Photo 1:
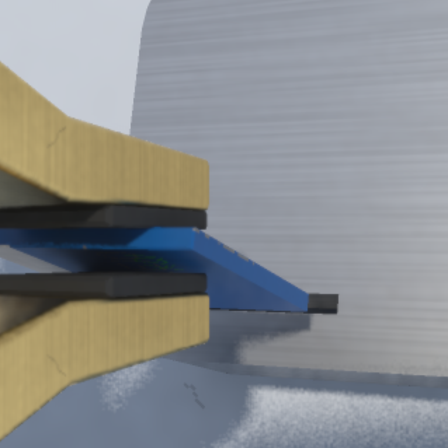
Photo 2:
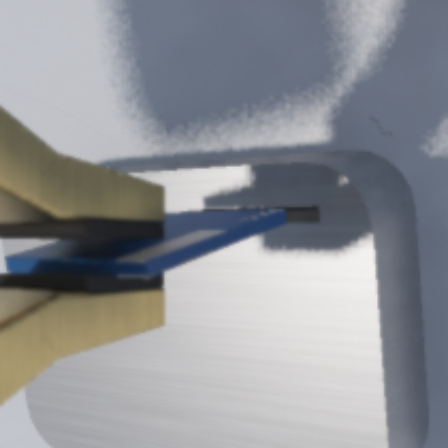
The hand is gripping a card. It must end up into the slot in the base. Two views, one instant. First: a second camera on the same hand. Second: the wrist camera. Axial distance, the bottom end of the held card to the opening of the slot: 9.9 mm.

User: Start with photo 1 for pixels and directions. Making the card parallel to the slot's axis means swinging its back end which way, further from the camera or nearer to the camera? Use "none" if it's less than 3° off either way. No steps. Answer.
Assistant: none
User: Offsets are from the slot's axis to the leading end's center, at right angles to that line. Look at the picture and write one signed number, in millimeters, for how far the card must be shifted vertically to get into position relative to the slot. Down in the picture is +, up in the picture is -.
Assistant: -1 mm
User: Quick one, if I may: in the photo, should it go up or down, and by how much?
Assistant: Up, 1 mm
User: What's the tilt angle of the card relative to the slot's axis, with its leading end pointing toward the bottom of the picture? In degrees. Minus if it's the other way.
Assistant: +1
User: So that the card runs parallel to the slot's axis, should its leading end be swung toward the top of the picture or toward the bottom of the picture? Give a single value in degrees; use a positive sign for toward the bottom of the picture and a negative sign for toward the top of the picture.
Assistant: -1
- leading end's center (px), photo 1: (214, 299)
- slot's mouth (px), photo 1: (247, 301)
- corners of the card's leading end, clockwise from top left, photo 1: (127, 288), (309, 294), (307, 312), (125, 304)
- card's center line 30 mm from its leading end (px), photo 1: (88, 242)
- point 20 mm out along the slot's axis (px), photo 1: (178, 272)
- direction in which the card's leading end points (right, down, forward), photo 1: [0.40, 0.22, 0.89]
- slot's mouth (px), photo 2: (250, 216)
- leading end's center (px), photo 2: (216, 217)
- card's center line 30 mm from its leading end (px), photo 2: (82, 263)
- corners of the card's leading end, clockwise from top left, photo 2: (154, 212), (285, 208), (287, 223), (156, 224)
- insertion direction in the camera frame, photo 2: [0.58, -0.20, 0.79]
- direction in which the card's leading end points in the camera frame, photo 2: [0.60, -0.22, 0.77]
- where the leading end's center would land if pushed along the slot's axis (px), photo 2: (250, 207)
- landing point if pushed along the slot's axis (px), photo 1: (246, 312)
